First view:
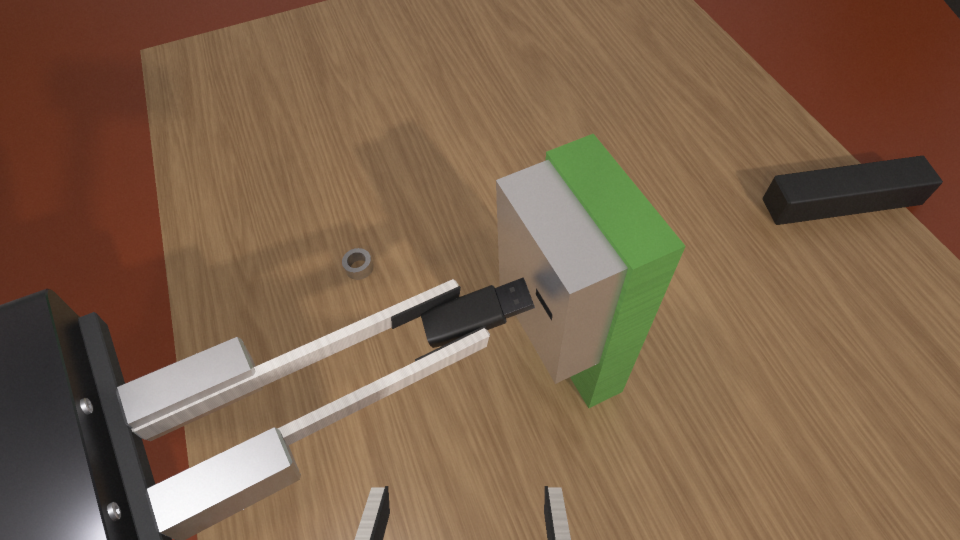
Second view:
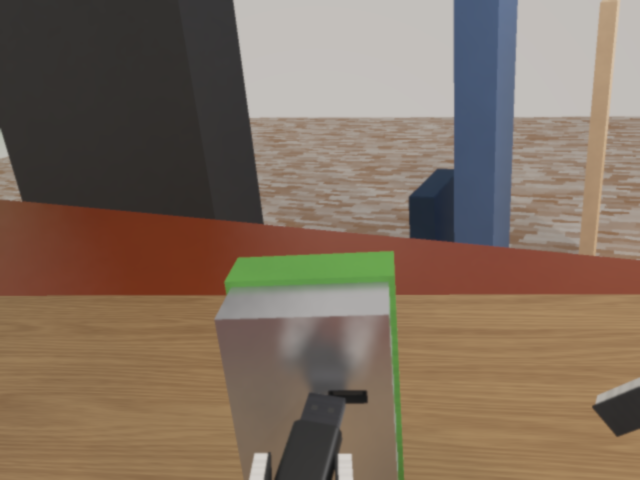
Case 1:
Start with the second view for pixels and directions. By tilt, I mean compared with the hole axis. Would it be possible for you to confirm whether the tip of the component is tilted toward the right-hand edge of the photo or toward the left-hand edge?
It is tilted toward the right-hand edge.

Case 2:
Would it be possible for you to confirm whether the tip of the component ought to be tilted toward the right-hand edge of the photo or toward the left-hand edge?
It ought to be tilted toward the left-hand edge.

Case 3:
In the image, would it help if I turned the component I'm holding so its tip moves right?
No

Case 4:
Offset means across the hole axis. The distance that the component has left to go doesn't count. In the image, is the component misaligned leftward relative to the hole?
Yes

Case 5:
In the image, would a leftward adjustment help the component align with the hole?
No

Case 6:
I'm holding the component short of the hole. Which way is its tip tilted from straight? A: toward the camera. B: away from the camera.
A

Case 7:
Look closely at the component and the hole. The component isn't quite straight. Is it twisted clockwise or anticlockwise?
clockwise

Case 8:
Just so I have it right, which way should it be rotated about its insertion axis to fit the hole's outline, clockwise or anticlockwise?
Anticlockwise
